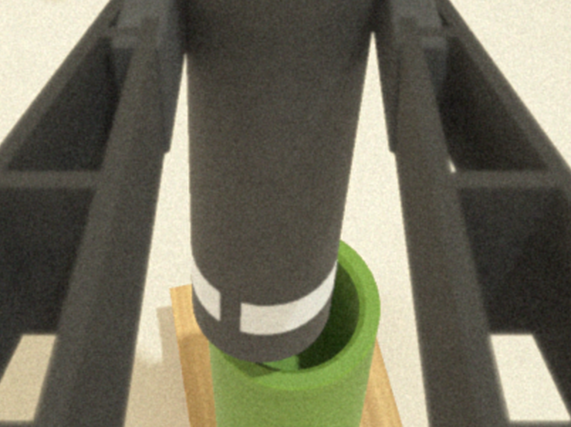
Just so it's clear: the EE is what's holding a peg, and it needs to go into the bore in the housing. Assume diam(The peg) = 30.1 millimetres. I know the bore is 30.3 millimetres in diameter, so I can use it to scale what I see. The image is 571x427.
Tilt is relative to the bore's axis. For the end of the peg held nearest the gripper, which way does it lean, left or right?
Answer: right
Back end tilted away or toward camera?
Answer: away
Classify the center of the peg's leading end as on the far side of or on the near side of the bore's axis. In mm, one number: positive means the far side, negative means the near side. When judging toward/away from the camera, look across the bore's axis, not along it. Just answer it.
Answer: -3.1
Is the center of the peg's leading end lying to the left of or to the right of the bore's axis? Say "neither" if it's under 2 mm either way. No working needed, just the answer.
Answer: left
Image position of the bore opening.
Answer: [293, 302]
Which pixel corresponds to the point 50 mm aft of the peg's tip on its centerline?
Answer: [270, 160]
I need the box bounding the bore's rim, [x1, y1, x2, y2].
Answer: [226, 242, 359, 367]
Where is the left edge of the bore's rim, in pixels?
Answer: [226, 301]
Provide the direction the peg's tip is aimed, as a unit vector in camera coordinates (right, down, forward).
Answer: [-0.05, 0.73, 0.68]
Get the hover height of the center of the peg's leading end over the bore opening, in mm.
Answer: 5.8 mm
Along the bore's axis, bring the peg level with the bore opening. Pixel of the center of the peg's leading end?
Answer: [261, 314]
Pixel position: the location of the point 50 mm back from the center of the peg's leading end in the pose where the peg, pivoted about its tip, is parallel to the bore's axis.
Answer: [259, 177]
